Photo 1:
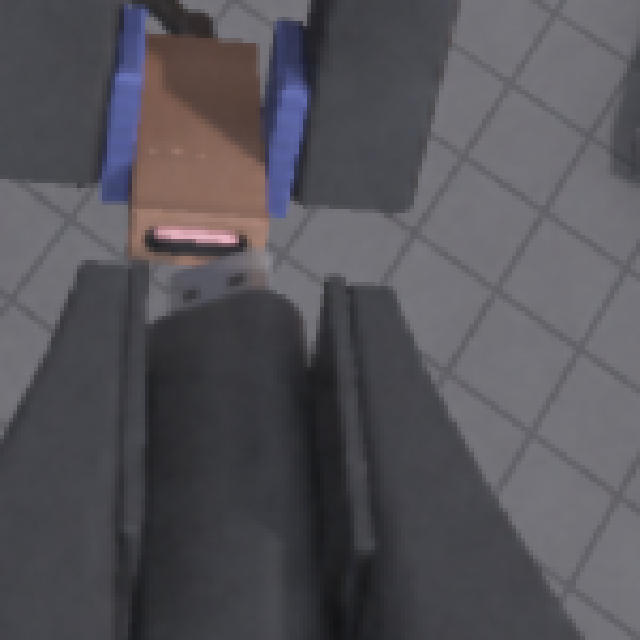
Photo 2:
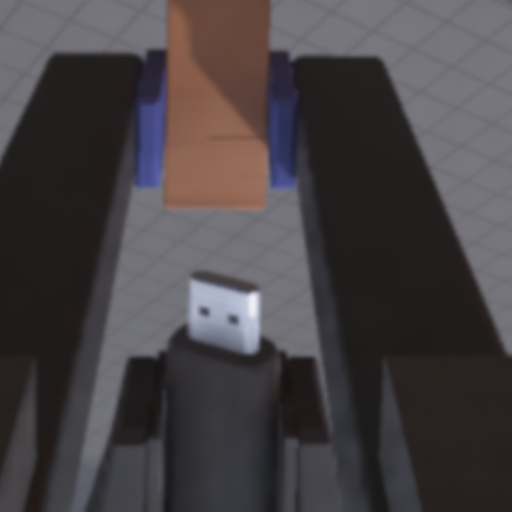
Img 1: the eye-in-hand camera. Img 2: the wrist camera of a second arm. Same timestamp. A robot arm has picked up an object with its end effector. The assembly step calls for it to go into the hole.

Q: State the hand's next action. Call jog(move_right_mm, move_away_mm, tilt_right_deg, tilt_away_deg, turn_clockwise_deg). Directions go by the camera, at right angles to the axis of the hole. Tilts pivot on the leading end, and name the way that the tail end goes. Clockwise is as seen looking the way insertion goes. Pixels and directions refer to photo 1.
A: jog(-1.7, 3.5, 0, 0, 28)
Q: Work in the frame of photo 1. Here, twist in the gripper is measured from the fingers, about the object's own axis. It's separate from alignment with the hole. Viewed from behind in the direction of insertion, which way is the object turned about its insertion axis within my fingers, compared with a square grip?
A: Anticlockwise
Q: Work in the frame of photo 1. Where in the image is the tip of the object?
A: (219, 270)
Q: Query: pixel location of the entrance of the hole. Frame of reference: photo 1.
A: (196, 242)
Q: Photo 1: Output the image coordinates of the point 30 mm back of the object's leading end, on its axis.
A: (226, 600)
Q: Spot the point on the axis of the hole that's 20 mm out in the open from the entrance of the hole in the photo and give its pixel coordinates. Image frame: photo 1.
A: (198, 430)
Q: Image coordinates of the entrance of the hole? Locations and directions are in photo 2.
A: (214, 200)
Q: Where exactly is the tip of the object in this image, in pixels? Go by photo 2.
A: (224, 280)
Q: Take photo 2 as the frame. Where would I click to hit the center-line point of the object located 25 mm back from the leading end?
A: (219, 502)
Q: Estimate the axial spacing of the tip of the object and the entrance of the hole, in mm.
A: 7 mm
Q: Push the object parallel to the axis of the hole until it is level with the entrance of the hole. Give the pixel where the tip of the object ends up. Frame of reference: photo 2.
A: (226, 214)
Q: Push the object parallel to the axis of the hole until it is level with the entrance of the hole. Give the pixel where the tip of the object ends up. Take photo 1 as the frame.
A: (217, 208)
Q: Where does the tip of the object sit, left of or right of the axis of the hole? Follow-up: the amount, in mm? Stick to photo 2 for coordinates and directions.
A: Right, 1 mm
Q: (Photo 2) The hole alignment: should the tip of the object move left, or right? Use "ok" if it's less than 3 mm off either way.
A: ok
